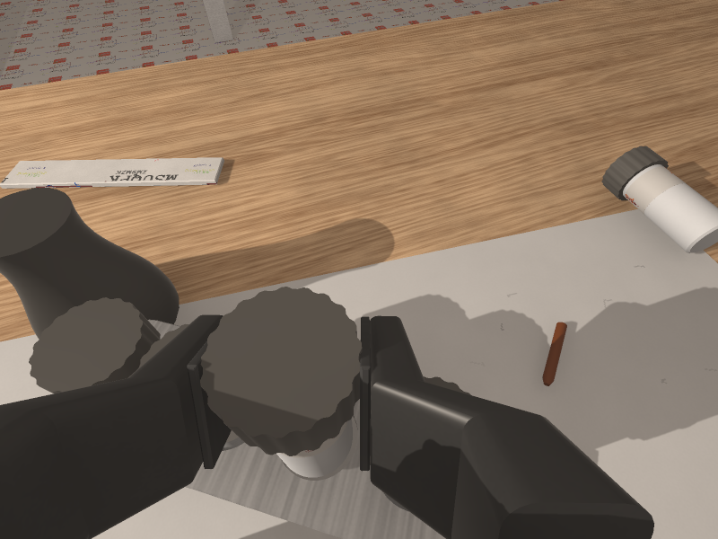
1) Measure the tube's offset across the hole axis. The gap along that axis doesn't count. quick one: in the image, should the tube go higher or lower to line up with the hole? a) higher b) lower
a
